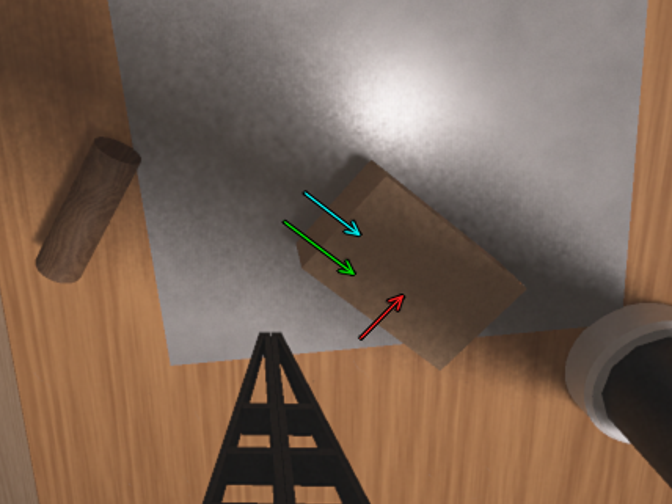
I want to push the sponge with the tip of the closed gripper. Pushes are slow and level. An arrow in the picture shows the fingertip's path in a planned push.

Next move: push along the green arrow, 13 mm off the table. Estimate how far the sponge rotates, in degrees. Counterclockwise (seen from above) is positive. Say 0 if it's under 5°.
16

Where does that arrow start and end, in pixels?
From (284, 221) to (353, 273)
